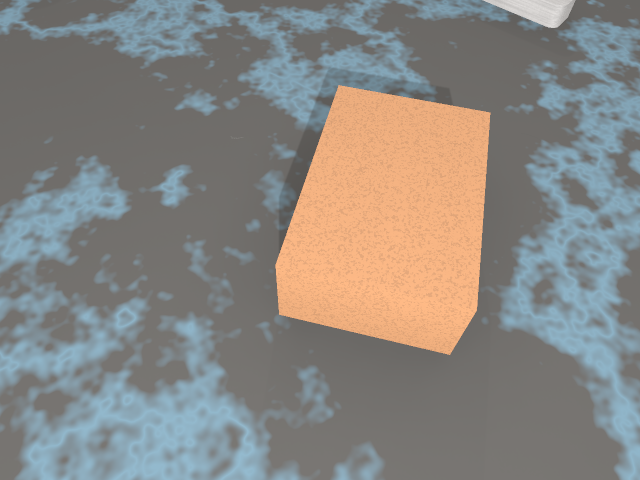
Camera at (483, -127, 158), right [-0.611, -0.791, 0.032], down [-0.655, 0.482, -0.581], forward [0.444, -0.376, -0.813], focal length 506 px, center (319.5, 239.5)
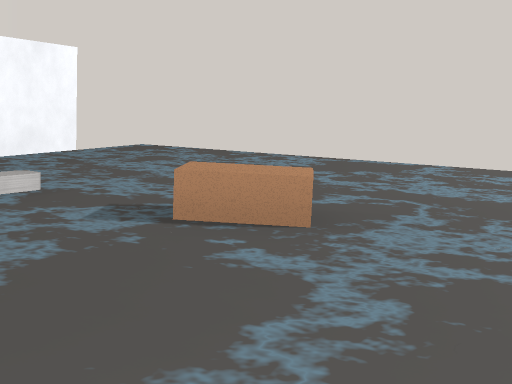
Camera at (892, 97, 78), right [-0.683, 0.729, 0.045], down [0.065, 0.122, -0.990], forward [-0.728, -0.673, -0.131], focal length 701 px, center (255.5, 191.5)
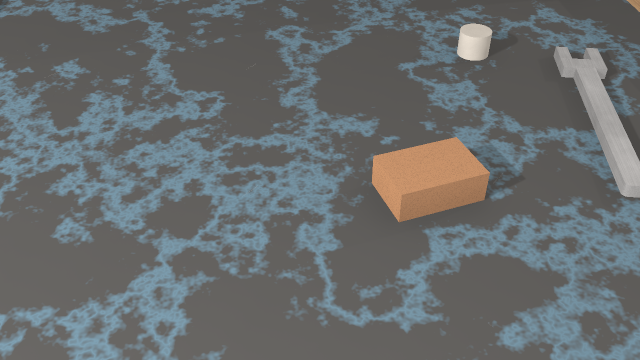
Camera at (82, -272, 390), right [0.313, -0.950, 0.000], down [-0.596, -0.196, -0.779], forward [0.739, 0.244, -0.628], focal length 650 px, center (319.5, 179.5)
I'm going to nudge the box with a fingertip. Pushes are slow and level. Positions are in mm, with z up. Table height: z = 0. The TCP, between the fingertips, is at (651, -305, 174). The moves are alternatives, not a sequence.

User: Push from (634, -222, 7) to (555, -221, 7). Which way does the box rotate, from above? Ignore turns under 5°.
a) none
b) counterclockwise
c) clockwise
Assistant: c

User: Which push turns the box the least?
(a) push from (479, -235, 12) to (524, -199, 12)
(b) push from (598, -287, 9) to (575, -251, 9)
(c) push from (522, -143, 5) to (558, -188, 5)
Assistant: (b)

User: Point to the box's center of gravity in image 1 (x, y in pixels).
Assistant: (389, 208)

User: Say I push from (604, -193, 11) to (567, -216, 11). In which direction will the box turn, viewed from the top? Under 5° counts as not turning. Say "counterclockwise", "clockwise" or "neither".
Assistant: neither

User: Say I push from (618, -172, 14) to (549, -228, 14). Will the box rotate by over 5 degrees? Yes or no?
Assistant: No

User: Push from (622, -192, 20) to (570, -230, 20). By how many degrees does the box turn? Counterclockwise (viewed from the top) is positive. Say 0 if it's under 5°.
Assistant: -21
